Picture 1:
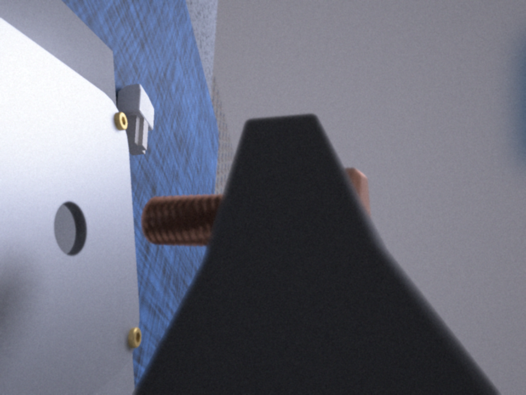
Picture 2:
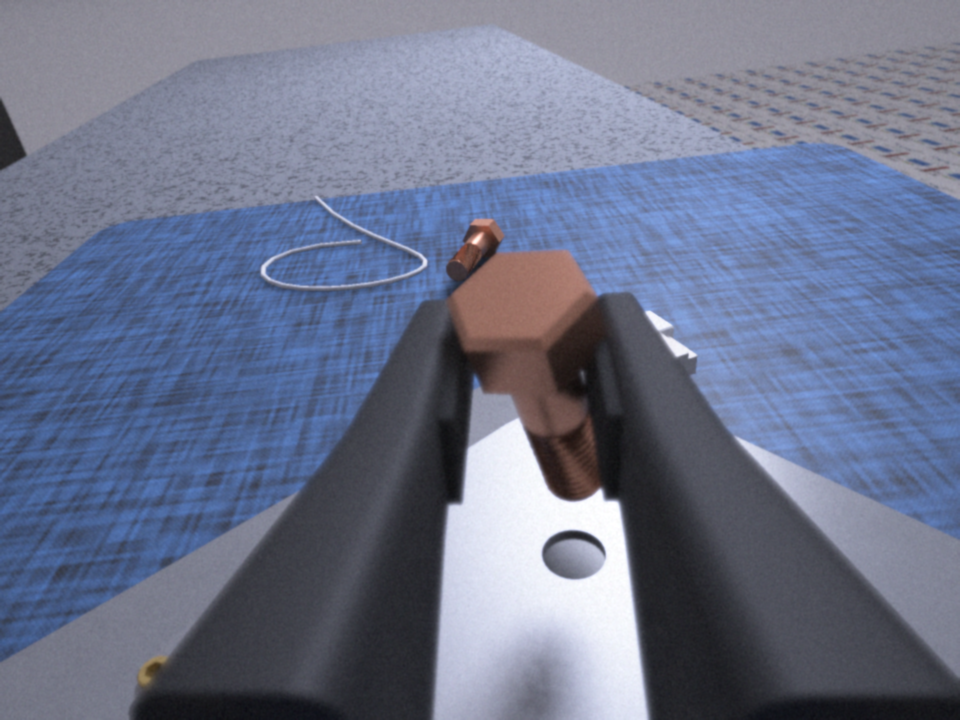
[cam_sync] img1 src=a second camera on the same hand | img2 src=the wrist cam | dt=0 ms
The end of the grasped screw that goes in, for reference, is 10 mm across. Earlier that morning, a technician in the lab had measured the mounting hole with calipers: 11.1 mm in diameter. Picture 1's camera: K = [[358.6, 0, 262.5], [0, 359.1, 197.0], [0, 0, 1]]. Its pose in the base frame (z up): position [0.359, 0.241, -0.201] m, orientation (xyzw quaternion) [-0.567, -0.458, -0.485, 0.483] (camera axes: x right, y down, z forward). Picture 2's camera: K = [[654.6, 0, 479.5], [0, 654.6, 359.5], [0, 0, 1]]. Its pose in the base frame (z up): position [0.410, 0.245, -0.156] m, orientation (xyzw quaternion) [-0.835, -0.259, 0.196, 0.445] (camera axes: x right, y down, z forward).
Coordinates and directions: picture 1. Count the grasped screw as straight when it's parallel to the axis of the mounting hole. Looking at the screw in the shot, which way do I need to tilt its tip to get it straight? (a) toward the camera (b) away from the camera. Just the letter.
a

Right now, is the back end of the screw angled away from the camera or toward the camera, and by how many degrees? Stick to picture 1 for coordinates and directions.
Toward the camera, 19 degrees

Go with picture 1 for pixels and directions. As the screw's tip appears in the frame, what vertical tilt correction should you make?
Tip tilted down

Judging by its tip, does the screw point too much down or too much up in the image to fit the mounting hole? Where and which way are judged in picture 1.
up

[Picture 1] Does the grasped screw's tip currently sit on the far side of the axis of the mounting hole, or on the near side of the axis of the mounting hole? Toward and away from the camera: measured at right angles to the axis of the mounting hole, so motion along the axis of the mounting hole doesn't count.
far side

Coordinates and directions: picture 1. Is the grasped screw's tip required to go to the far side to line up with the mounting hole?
no
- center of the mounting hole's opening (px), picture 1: (71, 228)
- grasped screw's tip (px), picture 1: (156, 220)
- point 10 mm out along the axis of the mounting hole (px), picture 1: (119, 223)
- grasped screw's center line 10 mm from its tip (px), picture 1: (199, 220)
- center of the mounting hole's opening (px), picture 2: (573, 553)
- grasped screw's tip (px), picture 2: (575, 475)
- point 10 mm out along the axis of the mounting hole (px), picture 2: (572, 511)
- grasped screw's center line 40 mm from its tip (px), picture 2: (518, 297)
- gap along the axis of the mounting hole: 17.5 mm
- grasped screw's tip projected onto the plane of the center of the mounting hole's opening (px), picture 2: (577, 551)
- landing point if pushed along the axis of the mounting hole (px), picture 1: (73, 229)

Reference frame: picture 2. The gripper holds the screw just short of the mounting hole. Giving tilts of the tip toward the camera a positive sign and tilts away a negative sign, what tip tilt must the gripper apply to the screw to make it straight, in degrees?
+18°
